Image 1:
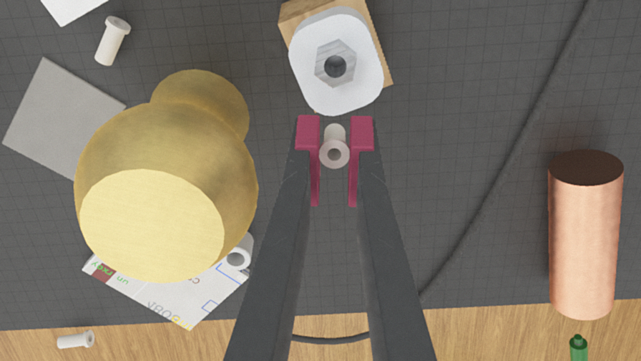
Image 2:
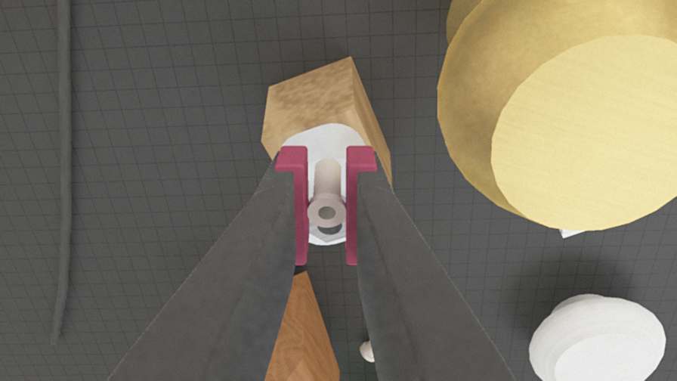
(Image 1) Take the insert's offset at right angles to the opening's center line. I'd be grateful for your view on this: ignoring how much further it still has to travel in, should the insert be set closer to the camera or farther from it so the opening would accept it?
closer
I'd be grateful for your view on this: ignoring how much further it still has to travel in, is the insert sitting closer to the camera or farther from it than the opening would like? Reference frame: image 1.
farther
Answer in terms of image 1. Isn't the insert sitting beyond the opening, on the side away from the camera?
Yes
